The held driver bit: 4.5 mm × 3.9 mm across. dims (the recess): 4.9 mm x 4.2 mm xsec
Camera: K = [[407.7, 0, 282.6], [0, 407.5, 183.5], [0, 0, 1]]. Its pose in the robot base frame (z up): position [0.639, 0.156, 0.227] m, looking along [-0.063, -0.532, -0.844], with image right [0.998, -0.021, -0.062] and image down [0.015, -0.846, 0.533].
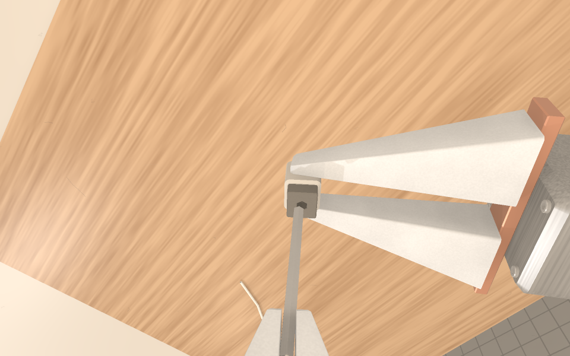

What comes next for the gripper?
Turn the held driver bit 4° anticlockwise, as seen from its rear end. Shift the held driver bit 1.3 mm to the right and 2.4 mm away from the viewer. Then guide it straight in.
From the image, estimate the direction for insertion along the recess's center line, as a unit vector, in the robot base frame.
[0.00, 0.04, -1.00]
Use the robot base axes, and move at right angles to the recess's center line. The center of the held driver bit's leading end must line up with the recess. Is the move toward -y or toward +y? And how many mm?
2.5 mm -y
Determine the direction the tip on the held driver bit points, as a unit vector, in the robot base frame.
[0.02, 0.05, -1.00]
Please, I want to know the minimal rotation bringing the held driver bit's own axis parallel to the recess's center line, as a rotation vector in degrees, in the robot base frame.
[-1, 1, 0]
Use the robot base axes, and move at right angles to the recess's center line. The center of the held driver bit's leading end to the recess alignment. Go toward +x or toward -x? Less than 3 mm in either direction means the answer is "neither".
neither
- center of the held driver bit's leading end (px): (298, 209)
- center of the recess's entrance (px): (301, 205)
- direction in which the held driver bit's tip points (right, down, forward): [0.08, -0.58, 0.81]
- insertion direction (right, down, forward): [0.06, -0.57, 0.82]
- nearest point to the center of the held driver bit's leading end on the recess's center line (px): (301, 214)
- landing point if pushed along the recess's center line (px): (299, 201)
